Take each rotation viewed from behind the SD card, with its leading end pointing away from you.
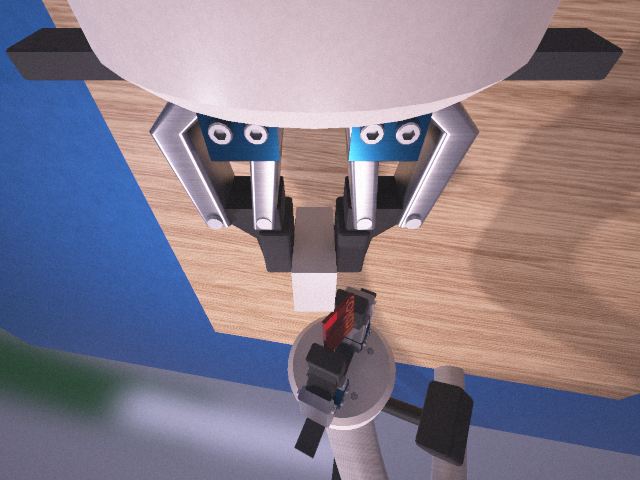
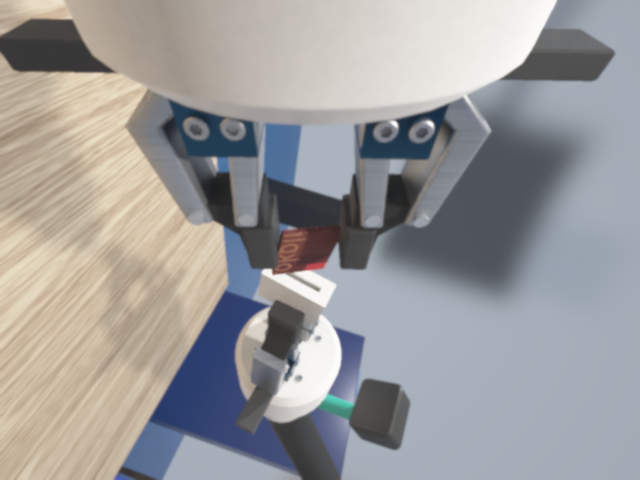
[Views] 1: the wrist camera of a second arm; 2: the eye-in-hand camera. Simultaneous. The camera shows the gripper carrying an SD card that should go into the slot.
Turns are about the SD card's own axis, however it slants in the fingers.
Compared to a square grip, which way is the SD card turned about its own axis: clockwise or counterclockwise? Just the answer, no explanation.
Counterclockwise
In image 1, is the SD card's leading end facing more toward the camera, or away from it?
Toward
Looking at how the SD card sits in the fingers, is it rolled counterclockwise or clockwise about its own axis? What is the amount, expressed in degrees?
Counterclockwise, 15.1 degrees
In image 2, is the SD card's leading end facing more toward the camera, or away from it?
Away
